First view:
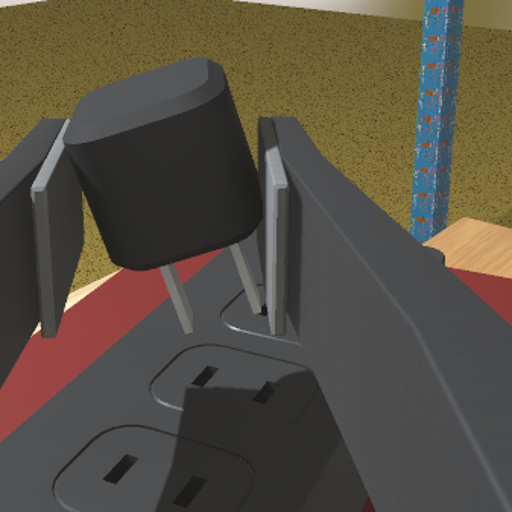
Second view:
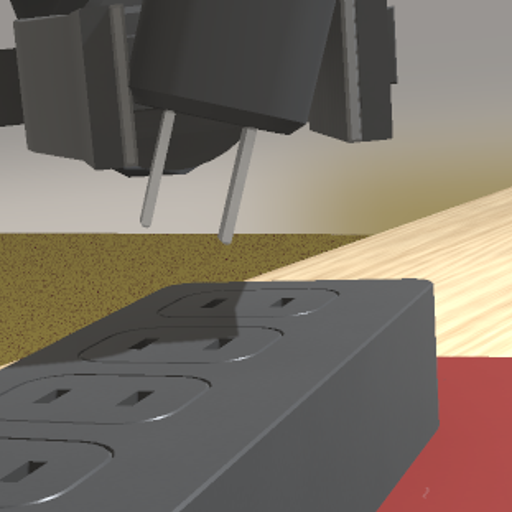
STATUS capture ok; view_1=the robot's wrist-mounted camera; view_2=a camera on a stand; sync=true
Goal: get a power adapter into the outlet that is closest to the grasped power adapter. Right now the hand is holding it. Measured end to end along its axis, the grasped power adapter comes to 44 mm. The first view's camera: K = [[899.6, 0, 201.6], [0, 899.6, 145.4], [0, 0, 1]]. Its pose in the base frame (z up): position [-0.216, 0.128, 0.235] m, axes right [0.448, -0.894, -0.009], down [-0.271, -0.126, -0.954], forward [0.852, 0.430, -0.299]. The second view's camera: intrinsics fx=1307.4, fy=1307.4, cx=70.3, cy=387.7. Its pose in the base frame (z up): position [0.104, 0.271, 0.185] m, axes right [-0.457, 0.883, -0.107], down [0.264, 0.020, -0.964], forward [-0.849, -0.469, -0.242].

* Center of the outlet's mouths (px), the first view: (235, 384)
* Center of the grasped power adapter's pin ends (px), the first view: (223, 315)
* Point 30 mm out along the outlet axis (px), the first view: (235, 237)
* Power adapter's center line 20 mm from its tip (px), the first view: (187, 218)
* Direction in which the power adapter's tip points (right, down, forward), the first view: [0.31, 0.90, 0.32]
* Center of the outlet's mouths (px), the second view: (180, 344)
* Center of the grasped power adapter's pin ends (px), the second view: (184, 234)
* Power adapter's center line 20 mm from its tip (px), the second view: (212, 106)
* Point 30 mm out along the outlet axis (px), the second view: (163, 151)
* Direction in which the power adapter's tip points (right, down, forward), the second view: [-0.20, 0.96, 0.21]
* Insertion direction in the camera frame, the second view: [0.11, 0.96, 0.24]
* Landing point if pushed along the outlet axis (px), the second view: (193, 337)
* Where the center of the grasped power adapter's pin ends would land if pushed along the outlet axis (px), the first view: (223, 395)
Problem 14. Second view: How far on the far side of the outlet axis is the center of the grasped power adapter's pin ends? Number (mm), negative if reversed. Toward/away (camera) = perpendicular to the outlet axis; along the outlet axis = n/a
4
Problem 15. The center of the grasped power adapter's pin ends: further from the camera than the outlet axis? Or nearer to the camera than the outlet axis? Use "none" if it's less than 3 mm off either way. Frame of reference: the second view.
Further
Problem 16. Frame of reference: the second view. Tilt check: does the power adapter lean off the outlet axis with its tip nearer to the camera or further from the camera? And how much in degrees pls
3 degrees nearer
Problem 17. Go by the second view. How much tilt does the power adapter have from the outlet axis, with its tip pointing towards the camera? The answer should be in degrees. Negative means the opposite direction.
3
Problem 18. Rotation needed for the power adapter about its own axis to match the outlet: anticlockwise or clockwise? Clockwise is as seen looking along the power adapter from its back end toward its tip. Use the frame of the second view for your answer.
Clockwise
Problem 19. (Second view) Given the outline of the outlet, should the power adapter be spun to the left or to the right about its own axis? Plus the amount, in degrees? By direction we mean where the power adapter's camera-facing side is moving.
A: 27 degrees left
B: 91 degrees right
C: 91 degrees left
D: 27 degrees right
A
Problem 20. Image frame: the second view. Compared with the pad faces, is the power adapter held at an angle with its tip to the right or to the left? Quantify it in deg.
18 degrees left
